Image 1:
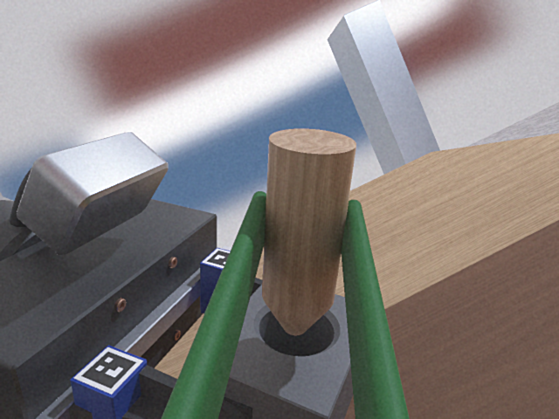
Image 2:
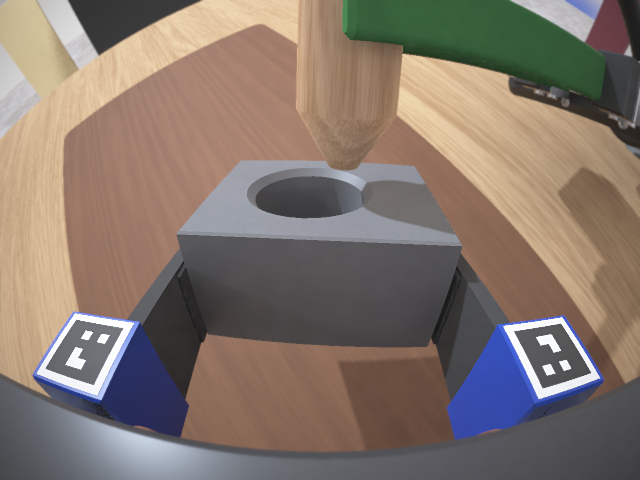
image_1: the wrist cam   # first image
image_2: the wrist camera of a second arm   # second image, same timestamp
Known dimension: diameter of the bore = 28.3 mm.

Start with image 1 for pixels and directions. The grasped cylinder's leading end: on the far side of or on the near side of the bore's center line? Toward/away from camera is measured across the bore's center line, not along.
Near side
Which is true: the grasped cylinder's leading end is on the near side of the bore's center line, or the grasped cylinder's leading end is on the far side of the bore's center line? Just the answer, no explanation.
Near side
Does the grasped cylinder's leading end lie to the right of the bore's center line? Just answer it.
No
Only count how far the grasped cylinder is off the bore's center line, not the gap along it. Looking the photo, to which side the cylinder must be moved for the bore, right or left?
Right
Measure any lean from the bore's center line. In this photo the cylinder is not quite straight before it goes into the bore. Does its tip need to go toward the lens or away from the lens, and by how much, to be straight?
Toward the lens, 2°
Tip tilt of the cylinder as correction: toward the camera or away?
As correction, the tip should be tilted 2° toward the camera.
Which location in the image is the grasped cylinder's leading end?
[294, 327]
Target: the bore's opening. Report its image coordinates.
[297, 324]
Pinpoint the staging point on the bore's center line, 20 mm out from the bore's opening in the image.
[301, 279]
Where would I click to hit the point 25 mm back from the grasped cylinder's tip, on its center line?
[300, 267]
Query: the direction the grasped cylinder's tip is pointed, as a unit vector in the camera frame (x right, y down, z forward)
[-0.06, 0.90, 0.43]
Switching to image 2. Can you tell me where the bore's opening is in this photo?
[309, 188]
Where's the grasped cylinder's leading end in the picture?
[343, 165]
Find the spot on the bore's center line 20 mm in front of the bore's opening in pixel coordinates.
[309, 110]
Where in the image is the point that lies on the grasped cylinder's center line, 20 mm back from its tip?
[347, 87]
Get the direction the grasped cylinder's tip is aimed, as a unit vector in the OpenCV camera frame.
[-0.03, 0.85, 0.53]
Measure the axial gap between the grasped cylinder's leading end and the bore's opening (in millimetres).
5.7
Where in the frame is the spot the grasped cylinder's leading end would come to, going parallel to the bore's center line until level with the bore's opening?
[342, 186]
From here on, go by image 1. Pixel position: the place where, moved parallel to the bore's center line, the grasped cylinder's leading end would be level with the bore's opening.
[293, 340]
